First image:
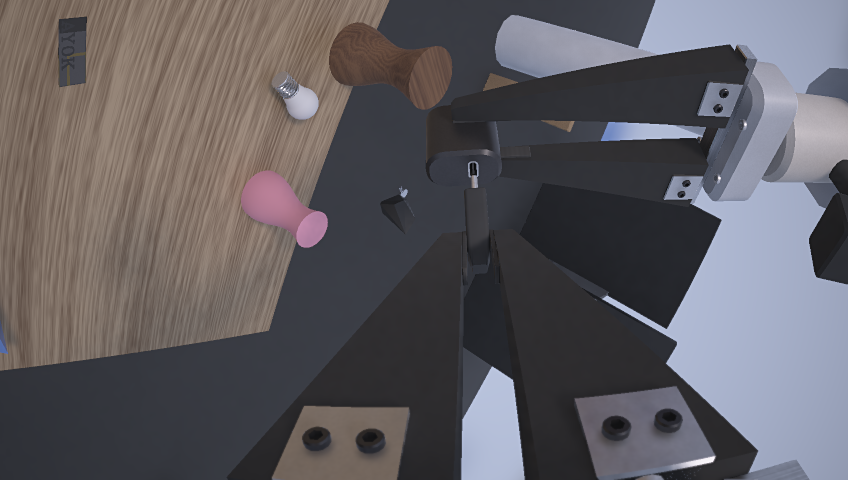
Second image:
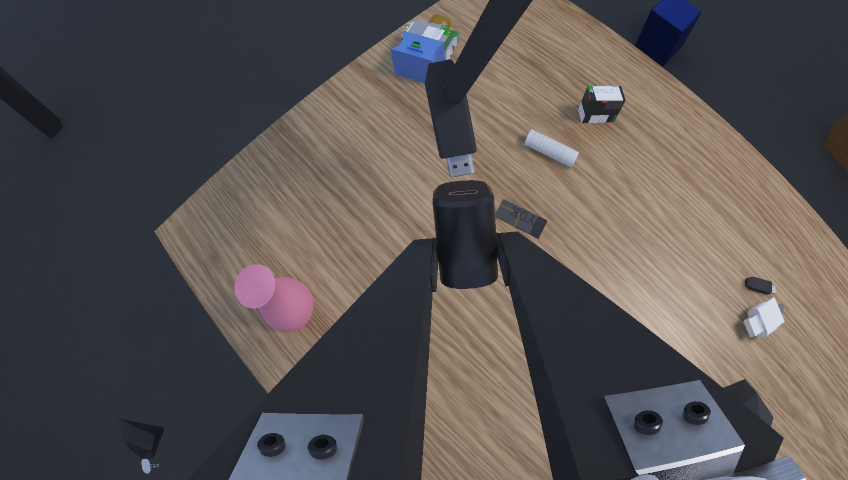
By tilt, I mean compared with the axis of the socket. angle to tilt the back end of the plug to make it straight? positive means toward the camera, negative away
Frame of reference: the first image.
+6°
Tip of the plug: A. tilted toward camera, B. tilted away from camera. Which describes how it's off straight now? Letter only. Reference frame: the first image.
A
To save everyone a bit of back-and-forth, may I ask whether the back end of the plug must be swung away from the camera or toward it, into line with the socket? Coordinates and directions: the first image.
Toward
